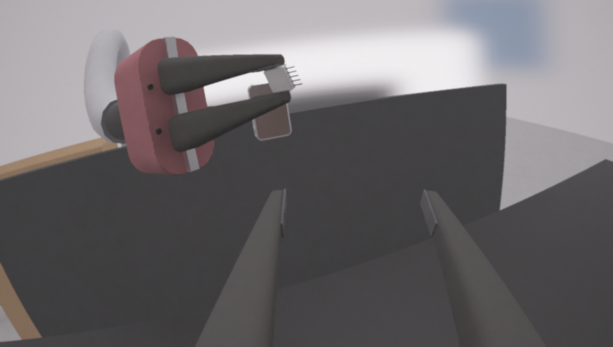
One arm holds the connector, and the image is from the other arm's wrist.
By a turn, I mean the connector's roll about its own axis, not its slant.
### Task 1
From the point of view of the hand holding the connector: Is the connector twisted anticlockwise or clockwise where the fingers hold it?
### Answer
Clockwise
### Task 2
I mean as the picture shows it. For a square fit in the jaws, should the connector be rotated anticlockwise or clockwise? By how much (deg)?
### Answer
Clockwise, 23 degrees
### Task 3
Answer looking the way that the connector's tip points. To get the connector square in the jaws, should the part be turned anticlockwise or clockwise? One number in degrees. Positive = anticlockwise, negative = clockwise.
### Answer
+23
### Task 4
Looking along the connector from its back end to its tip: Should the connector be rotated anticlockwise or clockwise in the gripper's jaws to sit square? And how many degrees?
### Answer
Anticlockwise, 23 degrees
